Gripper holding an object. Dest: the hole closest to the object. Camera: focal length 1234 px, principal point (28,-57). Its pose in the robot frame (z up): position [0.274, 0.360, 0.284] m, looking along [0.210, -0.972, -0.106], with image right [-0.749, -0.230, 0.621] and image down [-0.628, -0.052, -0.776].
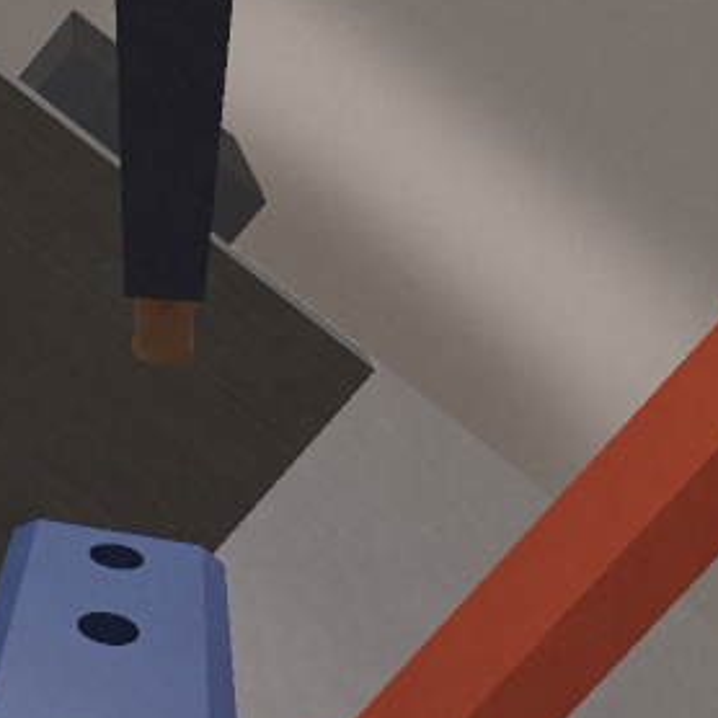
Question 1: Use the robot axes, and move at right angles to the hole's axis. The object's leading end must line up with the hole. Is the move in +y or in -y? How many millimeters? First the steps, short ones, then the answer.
Move right ≈ -2.0 mm, along [-0.83, -0.10, 0.55]
Move away from the camera ≈ 1.9 mm, along [0.09, -0.99, -0.06]
y: -2.0 × -0.1 + 1.9 × -0.99 = -1.7 mm
So: -y, 1.7 mm
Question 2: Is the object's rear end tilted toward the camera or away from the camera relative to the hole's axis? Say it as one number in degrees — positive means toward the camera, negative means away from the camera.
3
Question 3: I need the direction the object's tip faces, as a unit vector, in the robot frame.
[-0.60, -0.06, -0.80]
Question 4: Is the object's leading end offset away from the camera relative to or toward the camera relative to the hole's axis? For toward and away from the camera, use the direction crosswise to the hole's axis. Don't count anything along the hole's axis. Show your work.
Tip at (162,355), hole at (108,628)
Gap along the axis ≈ 21.7 mm
Pushed straight in, it lands at (132,645)
Its miss has a component of 13.0 px toward the camera
Scale that way ≈ 6.84 px/mm
Offset = 13.0 / 6.84 = 1.9 mm
So: Toward
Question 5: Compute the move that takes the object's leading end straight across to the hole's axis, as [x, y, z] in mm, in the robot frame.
[1.8, -1.7, -1.2]
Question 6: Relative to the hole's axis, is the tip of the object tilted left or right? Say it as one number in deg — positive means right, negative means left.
4
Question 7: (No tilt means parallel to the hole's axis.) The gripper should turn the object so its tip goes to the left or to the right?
So the tip goes to the left.
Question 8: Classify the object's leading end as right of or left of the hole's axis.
Right
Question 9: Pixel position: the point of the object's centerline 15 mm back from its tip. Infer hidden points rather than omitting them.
(169,157)
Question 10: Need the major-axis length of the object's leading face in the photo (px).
59 px
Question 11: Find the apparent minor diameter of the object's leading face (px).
20 px
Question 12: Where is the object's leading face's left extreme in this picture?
(133,353)
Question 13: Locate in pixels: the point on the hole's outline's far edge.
(110,612)
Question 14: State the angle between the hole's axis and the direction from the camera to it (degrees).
63°
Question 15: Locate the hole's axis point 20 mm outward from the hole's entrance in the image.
(135,366)
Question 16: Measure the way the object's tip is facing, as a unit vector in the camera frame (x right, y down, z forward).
[-0.03, 1.00, 0.01]
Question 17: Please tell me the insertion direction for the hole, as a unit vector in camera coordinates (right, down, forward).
[-0.11, 0.99, -0.03]
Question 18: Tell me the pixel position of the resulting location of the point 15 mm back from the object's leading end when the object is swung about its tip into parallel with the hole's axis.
(183,156)
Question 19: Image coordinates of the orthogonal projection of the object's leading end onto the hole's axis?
(138,344)
